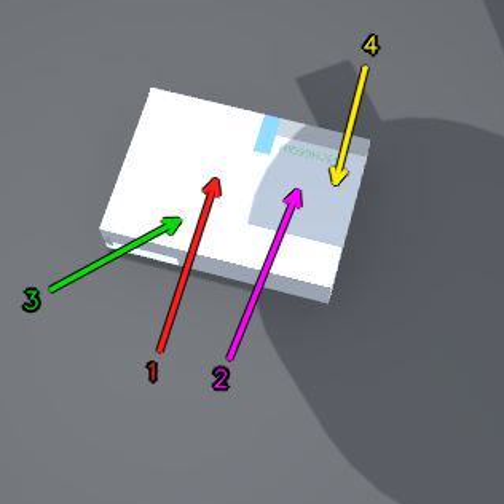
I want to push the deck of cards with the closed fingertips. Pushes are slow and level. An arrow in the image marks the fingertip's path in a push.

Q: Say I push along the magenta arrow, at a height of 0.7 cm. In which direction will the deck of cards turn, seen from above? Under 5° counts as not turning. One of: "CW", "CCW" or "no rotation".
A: CCW
